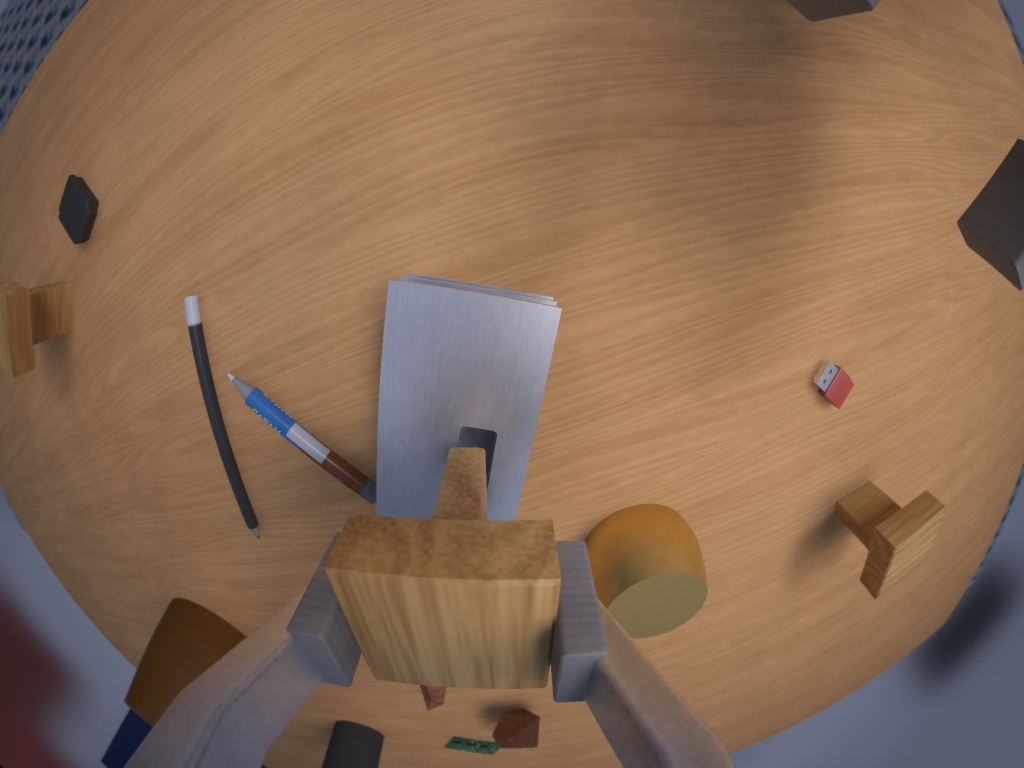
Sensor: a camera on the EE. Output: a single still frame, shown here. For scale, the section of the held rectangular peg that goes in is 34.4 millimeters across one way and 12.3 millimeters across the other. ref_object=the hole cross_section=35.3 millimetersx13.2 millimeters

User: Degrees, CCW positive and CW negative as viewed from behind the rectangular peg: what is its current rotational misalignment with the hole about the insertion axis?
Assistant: 10.1°
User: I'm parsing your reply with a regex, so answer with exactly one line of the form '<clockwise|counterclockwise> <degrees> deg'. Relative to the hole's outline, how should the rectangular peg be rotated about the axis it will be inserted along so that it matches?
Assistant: clockwise 10.1 deg
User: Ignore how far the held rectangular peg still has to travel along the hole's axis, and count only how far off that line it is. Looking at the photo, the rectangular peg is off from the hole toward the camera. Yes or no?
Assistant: No
